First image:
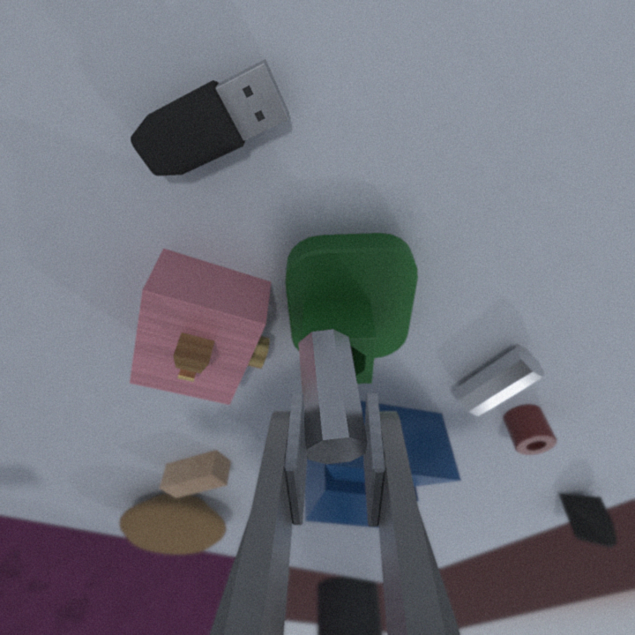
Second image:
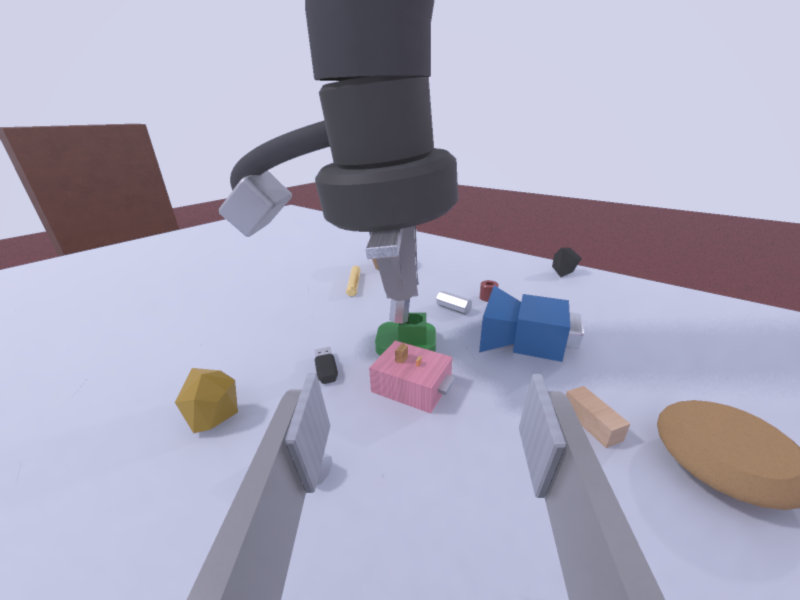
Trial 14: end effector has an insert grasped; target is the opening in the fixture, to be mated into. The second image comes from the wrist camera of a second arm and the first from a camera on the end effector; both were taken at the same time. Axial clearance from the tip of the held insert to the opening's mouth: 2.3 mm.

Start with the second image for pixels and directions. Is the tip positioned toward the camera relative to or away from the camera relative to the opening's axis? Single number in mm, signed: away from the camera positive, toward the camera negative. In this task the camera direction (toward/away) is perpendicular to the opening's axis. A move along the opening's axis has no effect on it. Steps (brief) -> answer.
The second image: tip at [398, 318], opening at [412, 318]
The first image: tip at [324, 346], opening at [339, 363]
Let g be the gap along the axis, d the offset away from the second image's camera, and s the offset to the right in the second image
s ≈ -10.6 mm
In the second image it looks 0.0 mm out along the axis: 0.86 g + 0.51 d + 0.01 s = 0.0
In the first image it looks -3.8 mm across the axis (right is positive): 1.0 d + 0.02 s = -3.8
Solving: g = 2.3 mm, d = -3.6 mm
Answer: -3.6
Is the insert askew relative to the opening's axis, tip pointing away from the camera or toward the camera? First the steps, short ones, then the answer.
If it were straight, the insert would be seen about 60° from end-on
It's seen about 63° from end-on
Its rear end leans 63 - 60 = 3° away from the camera, so its tip points toward the camera
Answer: toward
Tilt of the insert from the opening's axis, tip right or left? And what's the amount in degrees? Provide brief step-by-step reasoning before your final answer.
Tip at [398, 318]
10 mm back along its center line: [399, 306]
If it were straight, that would be at [398, 307]
The difference has a component of 1.5 px right
At about 1.37 px/mm, that's 1.5 / 1.37 = 1.1 mm
Its rear end leans asin(1.1 / 10) = 6° that way, so its tip points left
Answer: left, 6°
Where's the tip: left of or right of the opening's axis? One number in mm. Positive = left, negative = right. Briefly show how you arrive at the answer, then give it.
Tip at [398, 318], opening at [412, 318]
Gap along the axis ≈ 2.3 mm
Pushed straight in, it lands at [398, 321]
Its miss has a component of 14.2 px left
Scale that way ≈ 1.34 px/mm
Offset = 14.2 / 1.34 = 10.6 mm
Answer: +10.6
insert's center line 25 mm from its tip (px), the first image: [334, 431]
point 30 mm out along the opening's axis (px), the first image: [345, 458]
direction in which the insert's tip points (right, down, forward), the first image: [-0.09, -0.75, 0.66]
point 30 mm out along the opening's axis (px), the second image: [412, 282]
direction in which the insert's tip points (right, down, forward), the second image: [-0.09, 0.91, 0.41]
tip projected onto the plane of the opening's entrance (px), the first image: [324, 340]
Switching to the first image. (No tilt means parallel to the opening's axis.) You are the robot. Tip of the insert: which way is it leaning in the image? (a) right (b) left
b
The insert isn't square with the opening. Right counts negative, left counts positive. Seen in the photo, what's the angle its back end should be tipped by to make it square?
4°
